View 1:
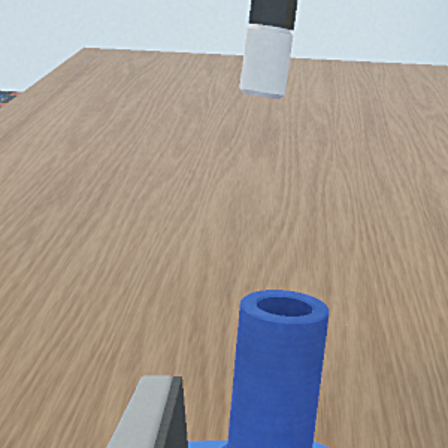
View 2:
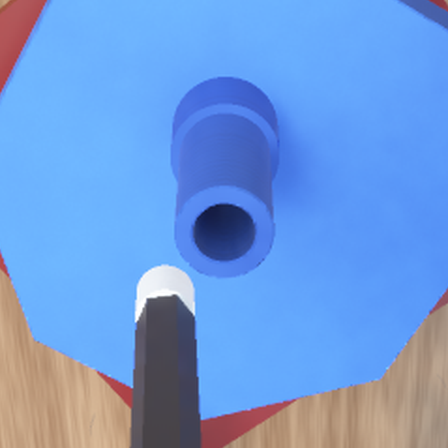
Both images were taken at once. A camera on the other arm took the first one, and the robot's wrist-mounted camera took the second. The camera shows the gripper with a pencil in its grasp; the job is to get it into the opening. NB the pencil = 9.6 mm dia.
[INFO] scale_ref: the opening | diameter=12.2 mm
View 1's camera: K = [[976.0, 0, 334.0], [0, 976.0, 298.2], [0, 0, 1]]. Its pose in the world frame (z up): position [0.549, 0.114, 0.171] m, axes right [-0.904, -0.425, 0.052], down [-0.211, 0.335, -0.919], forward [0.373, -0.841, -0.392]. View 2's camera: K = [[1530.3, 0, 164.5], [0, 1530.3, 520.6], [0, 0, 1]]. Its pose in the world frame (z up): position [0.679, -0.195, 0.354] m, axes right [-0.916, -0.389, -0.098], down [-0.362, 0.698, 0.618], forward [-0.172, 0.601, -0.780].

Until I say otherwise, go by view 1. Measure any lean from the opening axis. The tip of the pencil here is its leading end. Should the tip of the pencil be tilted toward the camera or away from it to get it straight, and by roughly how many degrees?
Away from the camera, 8°

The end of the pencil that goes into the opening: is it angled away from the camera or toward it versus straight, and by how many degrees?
Toward the camera, 8°

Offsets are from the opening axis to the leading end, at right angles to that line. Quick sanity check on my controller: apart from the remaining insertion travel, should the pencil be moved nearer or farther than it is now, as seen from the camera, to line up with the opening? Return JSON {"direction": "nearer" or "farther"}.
{"direction": "nearer"}

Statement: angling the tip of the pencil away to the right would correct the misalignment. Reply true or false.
true

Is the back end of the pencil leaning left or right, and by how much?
Right, 2°
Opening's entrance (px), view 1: (285, 305)
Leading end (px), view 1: (261, 96)
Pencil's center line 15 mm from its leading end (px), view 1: (271, 23)
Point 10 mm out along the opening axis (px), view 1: (289, 261)
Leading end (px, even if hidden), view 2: (165, 291)
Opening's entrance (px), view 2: (224, 233)
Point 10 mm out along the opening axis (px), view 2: (224, 256)
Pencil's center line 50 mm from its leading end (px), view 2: (165, 409)
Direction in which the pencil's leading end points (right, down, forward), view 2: [0.00, -0.47, 0.89]
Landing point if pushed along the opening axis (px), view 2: (173, 188)
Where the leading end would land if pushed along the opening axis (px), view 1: (244, 285)
